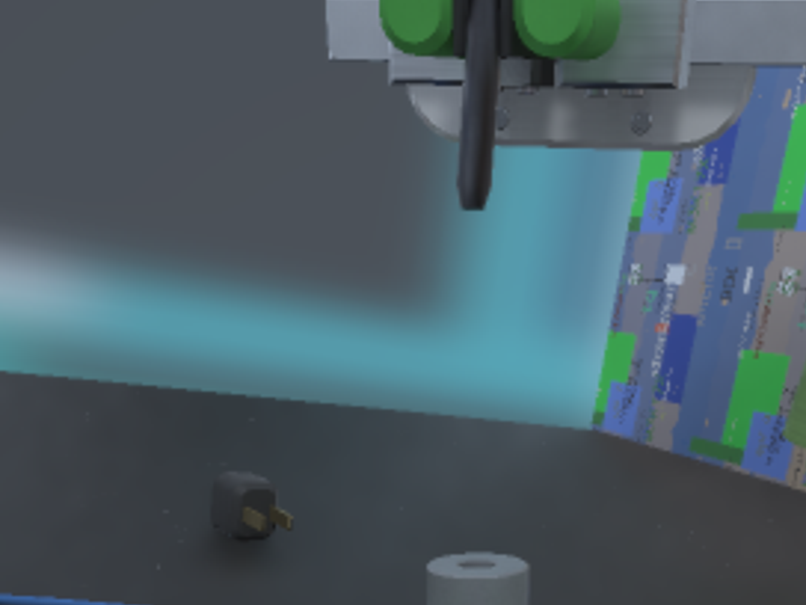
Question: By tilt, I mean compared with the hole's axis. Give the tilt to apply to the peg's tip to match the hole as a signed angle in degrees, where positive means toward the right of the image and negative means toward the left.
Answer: +5°
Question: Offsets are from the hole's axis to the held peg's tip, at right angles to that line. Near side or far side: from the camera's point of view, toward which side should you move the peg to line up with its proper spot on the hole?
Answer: Near side
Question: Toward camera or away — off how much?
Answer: 5.8 mm away from the camera.
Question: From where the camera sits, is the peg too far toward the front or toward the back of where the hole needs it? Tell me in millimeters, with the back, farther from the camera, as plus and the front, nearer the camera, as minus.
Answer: +5.8 mm
